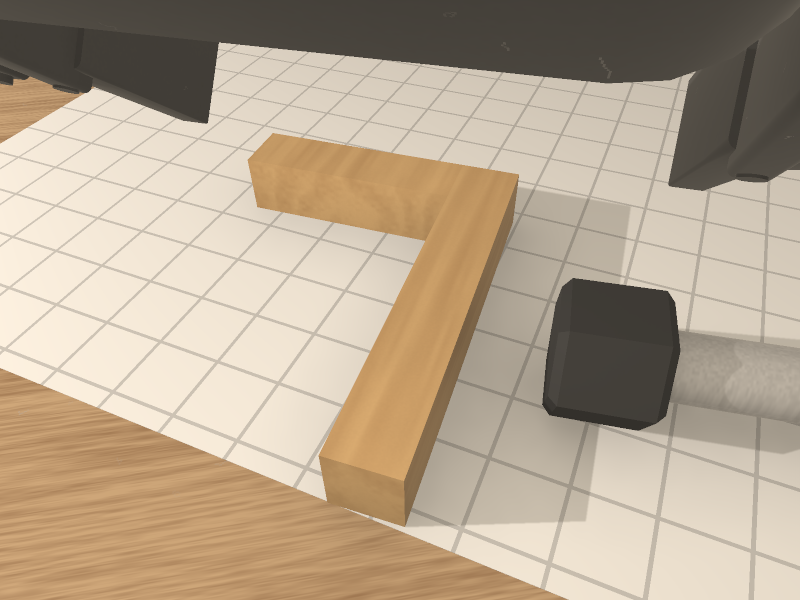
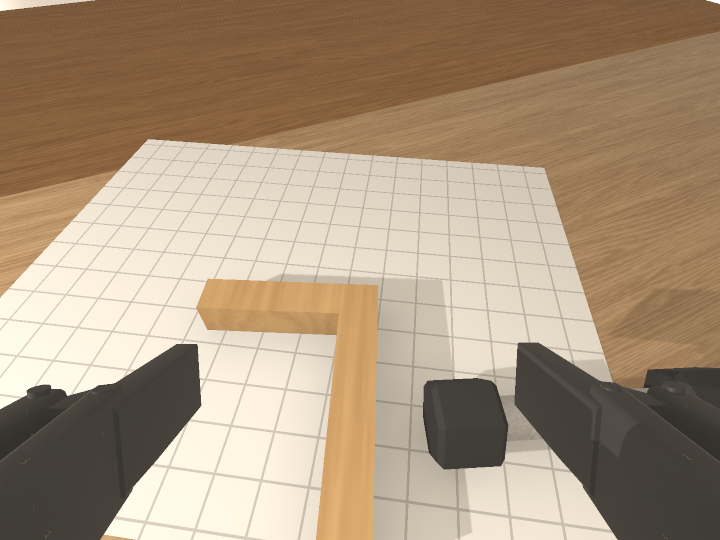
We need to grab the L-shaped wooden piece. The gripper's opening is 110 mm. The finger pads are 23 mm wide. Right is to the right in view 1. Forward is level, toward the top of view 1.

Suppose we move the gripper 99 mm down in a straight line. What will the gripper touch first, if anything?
The dumbbell
